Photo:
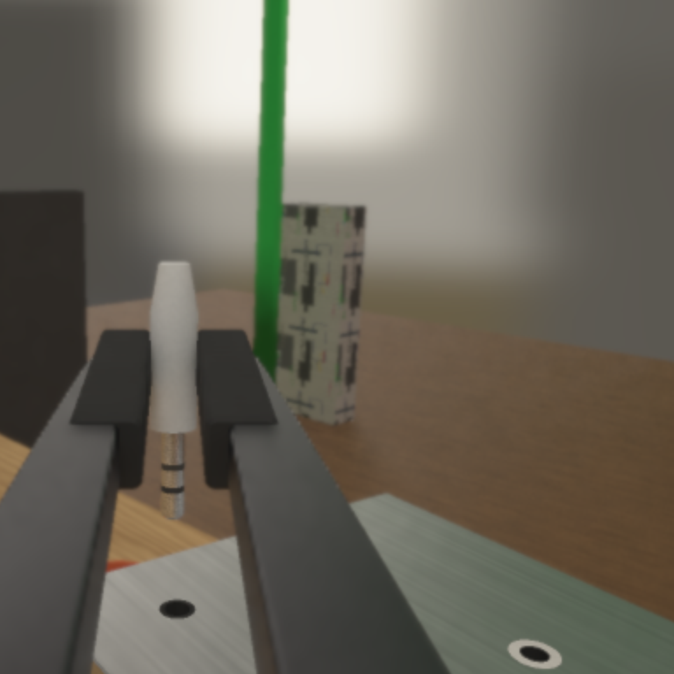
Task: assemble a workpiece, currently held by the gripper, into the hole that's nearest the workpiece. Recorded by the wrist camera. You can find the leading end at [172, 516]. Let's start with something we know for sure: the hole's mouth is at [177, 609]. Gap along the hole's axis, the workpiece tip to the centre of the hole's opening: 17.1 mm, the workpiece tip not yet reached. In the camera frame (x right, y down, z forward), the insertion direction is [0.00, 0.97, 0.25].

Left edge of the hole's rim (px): [164, 609]
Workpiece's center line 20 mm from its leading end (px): [173, 387]
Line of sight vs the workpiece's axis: 69°
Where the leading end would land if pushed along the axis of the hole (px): [172, 617]
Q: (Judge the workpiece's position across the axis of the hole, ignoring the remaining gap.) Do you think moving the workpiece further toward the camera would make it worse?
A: Yes
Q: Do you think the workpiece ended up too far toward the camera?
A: Yes
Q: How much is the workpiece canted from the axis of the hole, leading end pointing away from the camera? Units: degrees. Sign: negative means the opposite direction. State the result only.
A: -3
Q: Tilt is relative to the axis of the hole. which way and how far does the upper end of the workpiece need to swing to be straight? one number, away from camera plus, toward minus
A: -3°
